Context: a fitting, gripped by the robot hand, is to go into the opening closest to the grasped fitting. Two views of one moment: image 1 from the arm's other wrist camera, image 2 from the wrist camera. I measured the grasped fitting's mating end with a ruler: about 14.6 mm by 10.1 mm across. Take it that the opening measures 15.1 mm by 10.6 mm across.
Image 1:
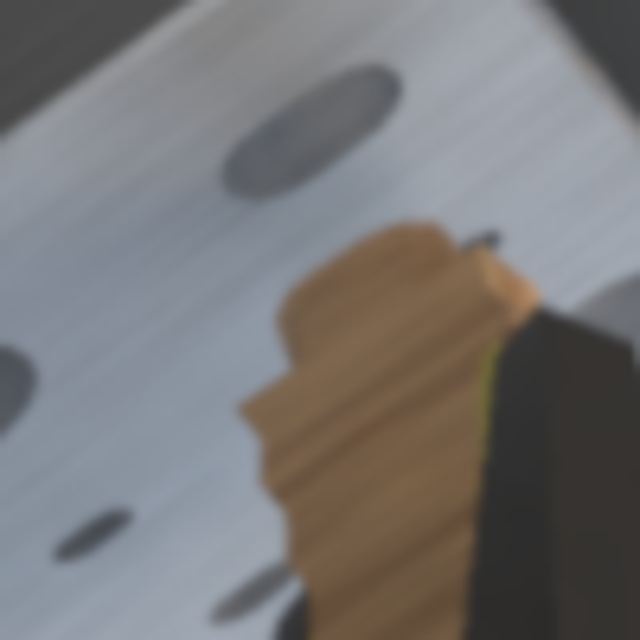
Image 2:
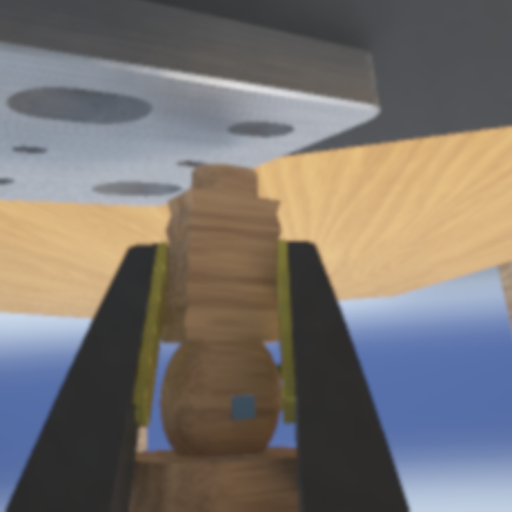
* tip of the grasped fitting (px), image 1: (362, 276)
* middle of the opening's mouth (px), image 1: (313, 133)
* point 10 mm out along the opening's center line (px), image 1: (371, 242)
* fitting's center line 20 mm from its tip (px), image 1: (464, 526)
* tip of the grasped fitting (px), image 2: (225, 171)
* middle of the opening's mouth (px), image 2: (261, 129)
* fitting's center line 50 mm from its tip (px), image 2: (219, 469)
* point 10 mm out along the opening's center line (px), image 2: (264, 178)
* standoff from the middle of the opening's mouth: 6.9 mm
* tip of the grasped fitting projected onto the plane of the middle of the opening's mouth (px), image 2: (223, 139)
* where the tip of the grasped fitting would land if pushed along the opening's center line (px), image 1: (324, 204)
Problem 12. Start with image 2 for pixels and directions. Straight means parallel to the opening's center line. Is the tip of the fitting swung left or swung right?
It's swung right.
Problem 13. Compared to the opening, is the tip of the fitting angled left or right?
Right.
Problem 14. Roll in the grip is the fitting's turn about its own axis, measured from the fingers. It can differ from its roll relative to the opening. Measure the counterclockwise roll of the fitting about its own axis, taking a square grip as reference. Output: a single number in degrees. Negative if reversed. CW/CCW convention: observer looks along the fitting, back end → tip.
-31
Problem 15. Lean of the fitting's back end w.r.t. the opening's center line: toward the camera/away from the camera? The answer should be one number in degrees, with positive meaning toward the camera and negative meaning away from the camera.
4
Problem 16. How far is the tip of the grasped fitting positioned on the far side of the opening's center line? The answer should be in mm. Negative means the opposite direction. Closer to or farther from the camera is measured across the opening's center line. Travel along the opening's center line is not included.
5.7
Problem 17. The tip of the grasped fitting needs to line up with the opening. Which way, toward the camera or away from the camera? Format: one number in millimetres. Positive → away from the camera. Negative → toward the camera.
-5.7
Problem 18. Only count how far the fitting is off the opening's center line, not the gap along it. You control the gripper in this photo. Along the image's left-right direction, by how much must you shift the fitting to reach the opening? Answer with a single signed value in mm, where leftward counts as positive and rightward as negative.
-8.1 mm
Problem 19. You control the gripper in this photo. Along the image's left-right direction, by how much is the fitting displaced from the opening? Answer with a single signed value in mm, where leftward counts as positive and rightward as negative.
+8.1 mm
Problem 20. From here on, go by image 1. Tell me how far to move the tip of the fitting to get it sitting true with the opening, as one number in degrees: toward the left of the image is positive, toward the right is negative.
5°
